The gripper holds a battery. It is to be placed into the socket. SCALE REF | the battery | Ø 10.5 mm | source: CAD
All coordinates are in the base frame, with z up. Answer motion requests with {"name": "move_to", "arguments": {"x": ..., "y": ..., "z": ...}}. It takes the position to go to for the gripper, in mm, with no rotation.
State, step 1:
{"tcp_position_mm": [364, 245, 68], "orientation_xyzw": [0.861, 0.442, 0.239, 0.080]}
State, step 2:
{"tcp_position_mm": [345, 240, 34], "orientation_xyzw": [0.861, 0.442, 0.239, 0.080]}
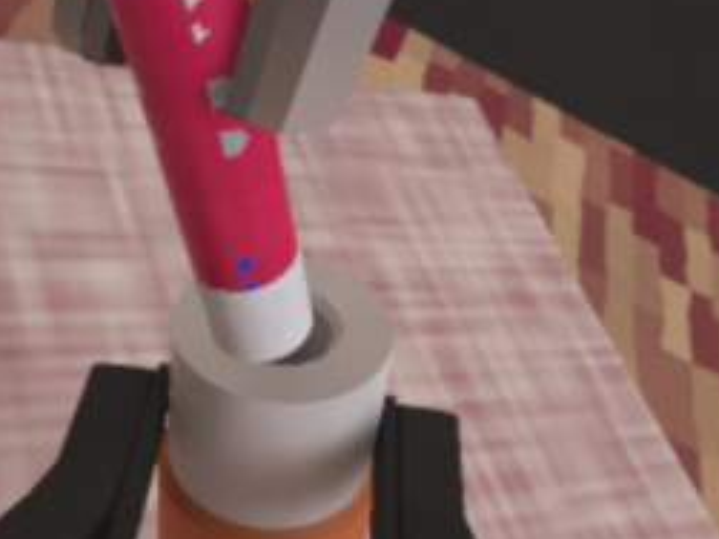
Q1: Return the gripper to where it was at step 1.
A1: {"name": "move_to", "arguments": {"x": 364, "y": 245, "z": 68}}

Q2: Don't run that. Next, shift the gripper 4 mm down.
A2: {"name": "move_to", "arguments": {"x": 345, "y": 240, "z": 30}}

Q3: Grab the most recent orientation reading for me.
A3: [0.861, 0.442, 0.239, 0.080]
